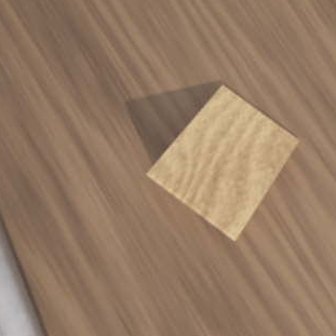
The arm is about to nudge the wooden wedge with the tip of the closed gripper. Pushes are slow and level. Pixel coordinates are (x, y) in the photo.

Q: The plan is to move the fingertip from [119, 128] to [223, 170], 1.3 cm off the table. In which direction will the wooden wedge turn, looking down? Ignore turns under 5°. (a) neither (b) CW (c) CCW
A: a

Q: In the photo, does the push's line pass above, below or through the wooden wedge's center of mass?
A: Through it

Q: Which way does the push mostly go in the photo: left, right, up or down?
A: right
